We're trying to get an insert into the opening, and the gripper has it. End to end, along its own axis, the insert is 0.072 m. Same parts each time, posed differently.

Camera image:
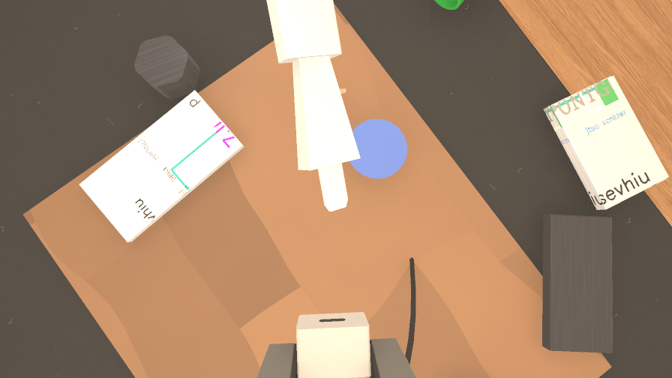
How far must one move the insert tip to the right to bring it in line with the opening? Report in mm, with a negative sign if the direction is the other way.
-2.5
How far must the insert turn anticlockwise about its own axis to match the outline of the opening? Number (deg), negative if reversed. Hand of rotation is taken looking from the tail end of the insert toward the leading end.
-27
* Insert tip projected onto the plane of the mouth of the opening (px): [342, 329]
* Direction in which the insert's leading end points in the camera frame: [0.17, 0.97, 0.18]
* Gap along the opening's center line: 30.0 mm

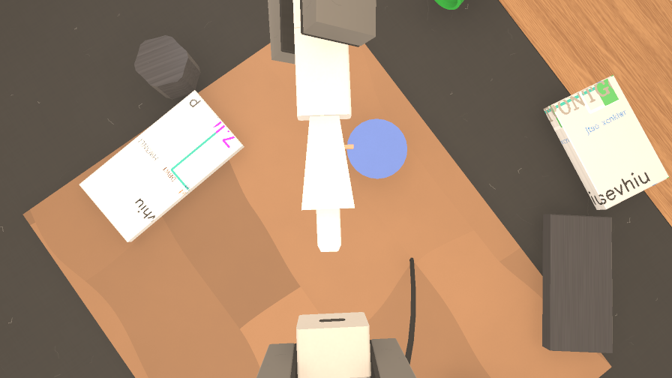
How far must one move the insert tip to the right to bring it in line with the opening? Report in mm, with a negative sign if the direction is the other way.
0.0
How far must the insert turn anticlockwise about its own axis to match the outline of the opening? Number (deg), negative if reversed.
0
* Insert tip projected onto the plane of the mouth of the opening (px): [332, 320]
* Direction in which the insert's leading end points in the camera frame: [0.04, 1.00, -0.05]
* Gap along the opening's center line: 18.4 mm

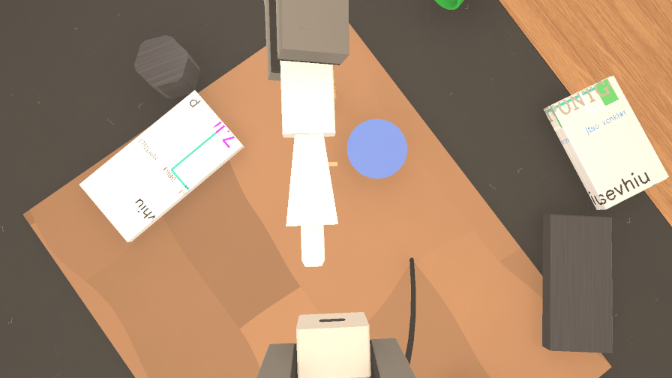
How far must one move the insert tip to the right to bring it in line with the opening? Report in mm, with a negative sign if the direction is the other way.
4.6
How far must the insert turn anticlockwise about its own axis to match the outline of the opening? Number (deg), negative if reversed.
-2
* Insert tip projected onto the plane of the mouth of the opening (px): [315, 317]
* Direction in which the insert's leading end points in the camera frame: [0.04, 1.00, -0.05]
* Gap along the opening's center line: 14.2 mm

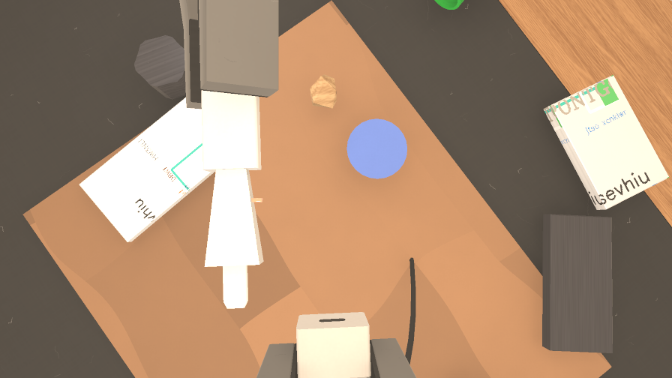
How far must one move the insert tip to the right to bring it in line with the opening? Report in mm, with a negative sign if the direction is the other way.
25.4
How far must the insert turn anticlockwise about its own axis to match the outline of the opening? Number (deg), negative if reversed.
1
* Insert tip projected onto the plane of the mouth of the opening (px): [236, 325]
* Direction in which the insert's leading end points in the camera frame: [0.04, 1.00, -0.05]
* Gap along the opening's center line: 4.7 mm
